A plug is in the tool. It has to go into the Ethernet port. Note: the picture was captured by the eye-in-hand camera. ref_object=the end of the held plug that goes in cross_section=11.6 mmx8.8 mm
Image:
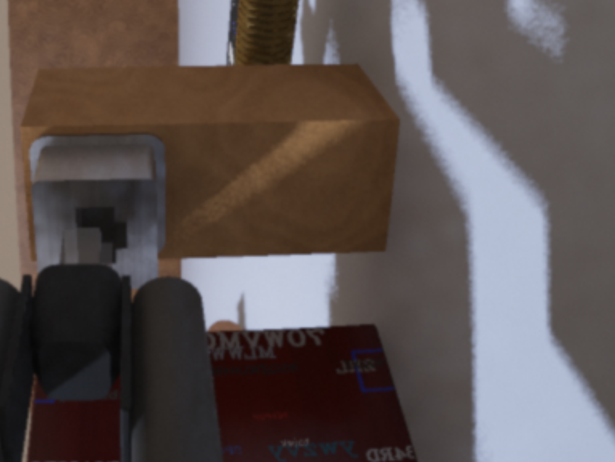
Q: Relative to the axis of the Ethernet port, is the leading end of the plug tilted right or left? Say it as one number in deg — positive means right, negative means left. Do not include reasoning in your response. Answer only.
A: -1
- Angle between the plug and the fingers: 2°
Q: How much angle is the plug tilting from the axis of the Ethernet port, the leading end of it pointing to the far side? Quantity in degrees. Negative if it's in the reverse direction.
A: -2
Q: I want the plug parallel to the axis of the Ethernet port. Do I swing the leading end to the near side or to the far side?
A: Far side
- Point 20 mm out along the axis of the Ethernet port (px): (91, 293)
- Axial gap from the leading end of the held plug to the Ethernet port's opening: 5 mm
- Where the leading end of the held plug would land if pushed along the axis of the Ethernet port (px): (83, 241)
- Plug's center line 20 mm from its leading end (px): (78, 318)
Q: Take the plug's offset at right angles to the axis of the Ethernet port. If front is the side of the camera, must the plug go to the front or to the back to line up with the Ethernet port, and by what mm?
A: To the front, 1 mm.
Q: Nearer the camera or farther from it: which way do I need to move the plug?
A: Nearer the camera.
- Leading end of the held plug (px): (82, 254)
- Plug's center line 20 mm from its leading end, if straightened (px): (76, 314)
